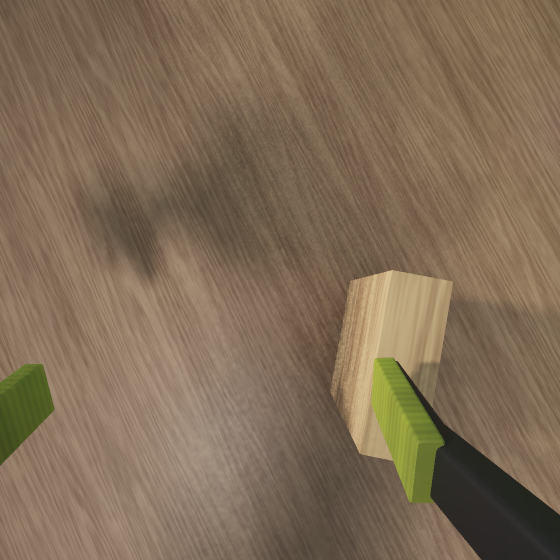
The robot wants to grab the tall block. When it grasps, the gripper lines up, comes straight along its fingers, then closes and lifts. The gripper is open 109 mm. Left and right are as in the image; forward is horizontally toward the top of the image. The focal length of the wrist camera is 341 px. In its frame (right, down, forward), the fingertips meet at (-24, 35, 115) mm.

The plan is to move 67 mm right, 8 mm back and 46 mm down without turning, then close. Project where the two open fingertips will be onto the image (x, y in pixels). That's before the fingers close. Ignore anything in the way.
(258, 378) and (491, 374)

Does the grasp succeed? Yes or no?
Yes

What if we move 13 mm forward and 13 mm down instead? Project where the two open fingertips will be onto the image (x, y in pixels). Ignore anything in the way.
(75, 344) and (362, 338)

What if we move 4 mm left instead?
(38, 387) and (360, 381)
